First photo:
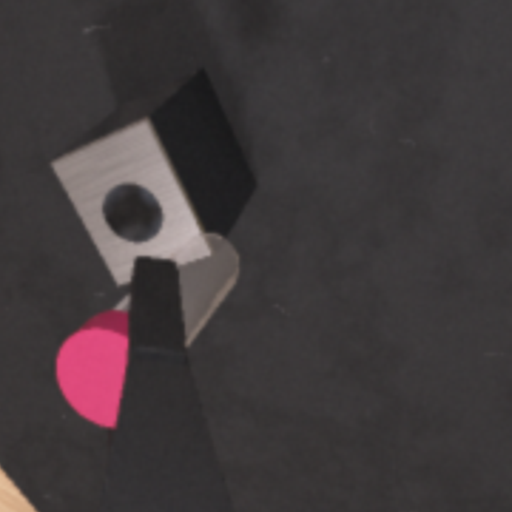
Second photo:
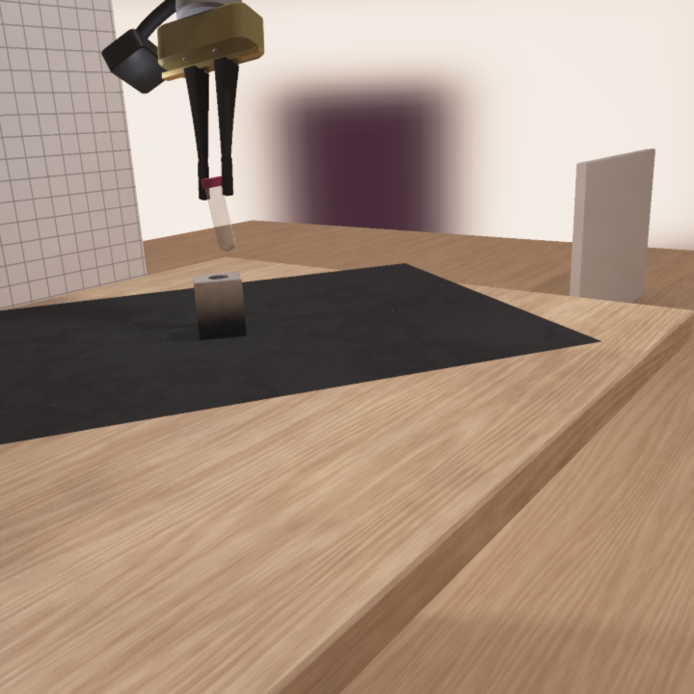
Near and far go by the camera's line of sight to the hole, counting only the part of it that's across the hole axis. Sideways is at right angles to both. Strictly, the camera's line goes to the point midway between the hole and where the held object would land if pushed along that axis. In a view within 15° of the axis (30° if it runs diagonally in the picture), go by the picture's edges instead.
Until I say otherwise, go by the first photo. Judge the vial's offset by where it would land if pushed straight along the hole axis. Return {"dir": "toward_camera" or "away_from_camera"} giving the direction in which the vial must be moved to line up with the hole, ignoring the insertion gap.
{"dir": "away_from_camera"}

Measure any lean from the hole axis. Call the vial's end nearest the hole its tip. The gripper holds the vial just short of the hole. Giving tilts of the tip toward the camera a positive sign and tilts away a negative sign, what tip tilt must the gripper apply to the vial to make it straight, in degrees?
+6°

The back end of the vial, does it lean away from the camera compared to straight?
No

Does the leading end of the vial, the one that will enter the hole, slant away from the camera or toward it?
away

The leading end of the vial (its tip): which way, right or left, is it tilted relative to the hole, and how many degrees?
Right, 5°

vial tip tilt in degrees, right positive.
5

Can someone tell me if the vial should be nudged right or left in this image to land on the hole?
It should be nudged left.

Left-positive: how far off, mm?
-25 mm

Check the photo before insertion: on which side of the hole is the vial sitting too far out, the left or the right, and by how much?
The right, 25 mm
